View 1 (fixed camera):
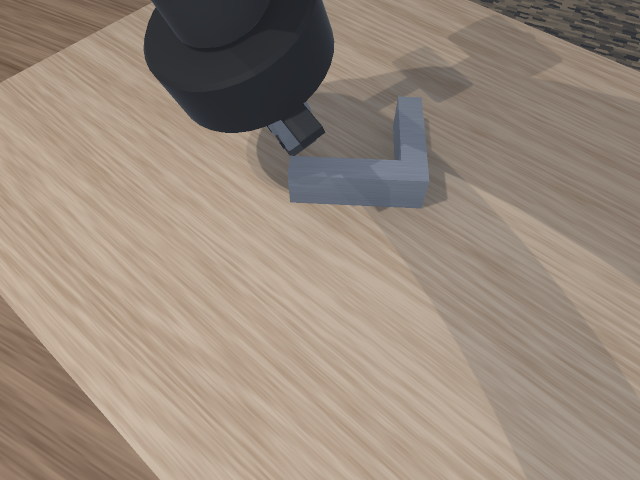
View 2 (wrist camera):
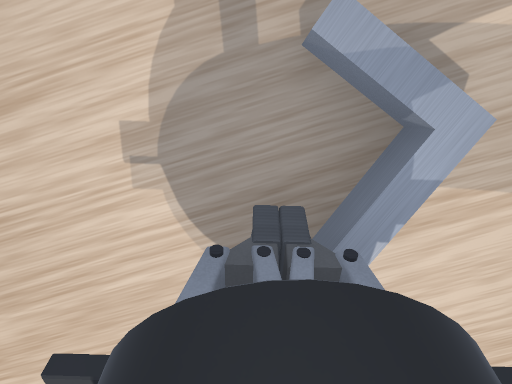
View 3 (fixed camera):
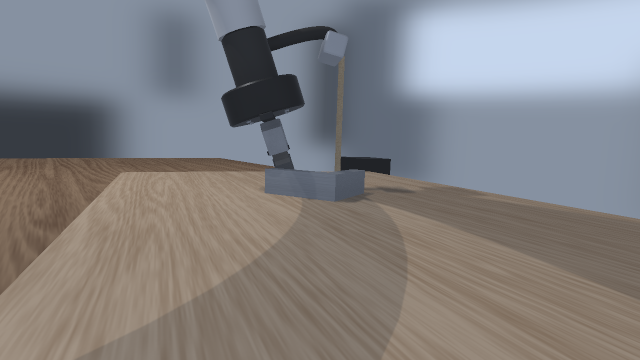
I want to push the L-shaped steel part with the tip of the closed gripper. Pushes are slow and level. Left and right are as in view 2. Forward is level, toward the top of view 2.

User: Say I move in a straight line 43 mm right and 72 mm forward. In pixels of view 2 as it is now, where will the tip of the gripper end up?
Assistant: (398, 33)

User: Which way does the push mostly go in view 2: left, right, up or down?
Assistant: up

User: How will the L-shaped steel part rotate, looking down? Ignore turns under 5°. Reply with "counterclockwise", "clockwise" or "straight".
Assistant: clockwise
